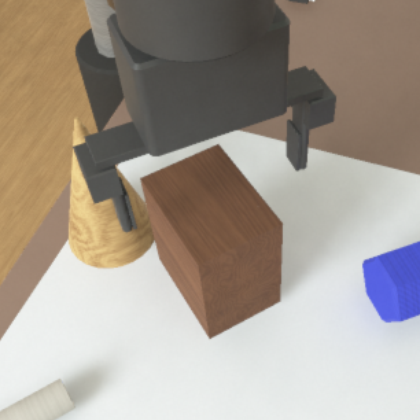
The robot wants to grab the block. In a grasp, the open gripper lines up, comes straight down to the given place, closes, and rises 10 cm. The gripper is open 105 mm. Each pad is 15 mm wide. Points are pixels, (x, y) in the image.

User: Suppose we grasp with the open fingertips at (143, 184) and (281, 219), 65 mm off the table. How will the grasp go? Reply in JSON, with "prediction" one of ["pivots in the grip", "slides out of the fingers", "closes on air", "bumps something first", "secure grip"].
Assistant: {"prediction": "slides out of the fingers"}
